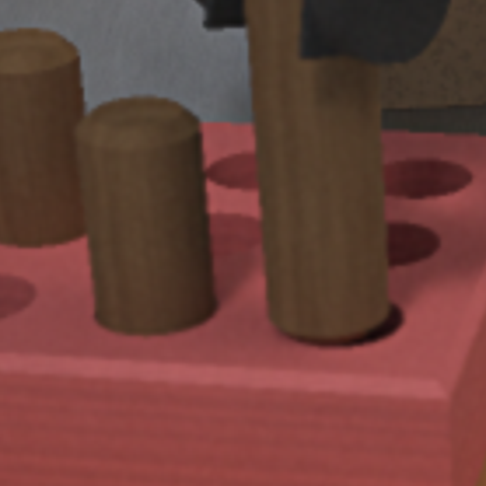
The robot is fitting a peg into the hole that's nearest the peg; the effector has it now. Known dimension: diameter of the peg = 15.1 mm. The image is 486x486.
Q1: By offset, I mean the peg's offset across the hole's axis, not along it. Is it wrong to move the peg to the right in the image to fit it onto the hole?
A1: No
